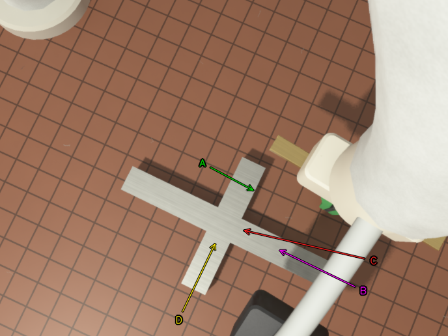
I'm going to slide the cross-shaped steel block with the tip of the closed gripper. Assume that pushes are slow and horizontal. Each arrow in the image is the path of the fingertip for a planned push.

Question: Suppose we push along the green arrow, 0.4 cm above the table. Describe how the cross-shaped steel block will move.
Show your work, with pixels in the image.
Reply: The push goes from (210, 167) to (253, 190).
In the image, it goes mostly right.
The center of mass is at (224, 225).
The push's line passes above the center of mass.
Pushing right, above the center of mass, turns it clockwise.
Answer: It slides, and turns clockwise by about 20° (seen from above).
